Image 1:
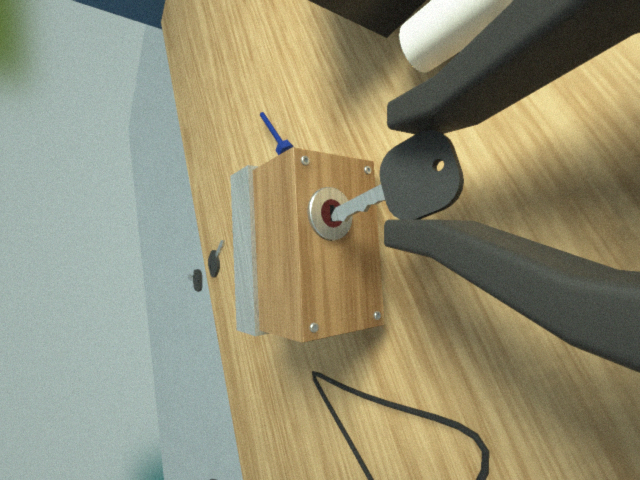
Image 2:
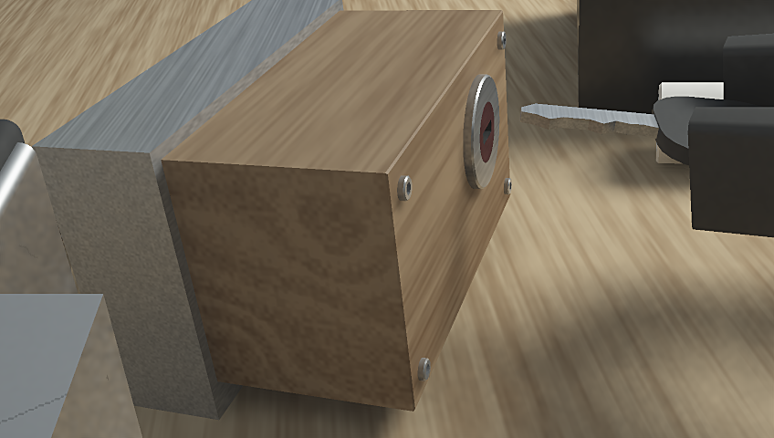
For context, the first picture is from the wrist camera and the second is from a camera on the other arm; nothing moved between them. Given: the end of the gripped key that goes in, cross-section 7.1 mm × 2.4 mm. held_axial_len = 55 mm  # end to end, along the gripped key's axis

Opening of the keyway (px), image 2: (487, 132)
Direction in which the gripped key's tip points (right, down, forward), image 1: [-0.68, 0.31, 0.66]
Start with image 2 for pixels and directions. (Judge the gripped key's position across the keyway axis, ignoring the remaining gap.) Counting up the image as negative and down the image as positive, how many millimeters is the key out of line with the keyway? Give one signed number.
-4.0 mm
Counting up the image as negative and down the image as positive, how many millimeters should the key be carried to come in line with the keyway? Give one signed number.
+4.0 mm
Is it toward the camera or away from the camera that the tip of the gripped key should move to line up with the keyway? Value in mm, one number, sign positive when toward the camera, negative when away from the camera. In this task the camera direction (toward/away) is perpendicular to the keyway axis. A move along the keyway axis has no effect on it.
-5.8
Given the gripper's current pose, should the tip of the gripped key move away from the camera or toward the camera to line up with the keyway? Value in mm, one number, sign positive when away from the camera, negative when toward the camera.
5.8
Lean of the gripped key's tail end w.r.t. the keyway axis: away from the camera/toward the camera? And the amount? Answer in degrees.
Away, 16°
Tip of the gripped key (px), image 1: (333, 218)
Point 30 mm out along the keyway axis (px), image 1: (380, 201)
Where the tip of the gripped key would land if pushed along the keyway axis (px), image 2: (481, 113)
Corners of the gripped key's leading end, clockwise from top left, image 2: (521, 107), (521, 111), (520, 122), (519, 117)
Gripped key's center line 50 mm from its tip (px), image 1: (441, 165)
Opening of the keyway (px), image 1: (332, 213)
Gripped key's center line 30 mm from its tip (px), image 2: (668, 128)
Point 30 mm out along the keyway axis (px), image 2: (631, 138)
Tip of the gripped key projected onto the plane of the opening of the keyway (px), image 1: (322, 221)
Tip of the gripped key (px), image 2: (520, 114)
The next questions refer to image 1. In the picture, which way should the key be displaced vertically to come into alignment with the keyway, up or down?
Up
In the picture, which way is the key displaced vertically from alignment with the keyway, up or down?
Down
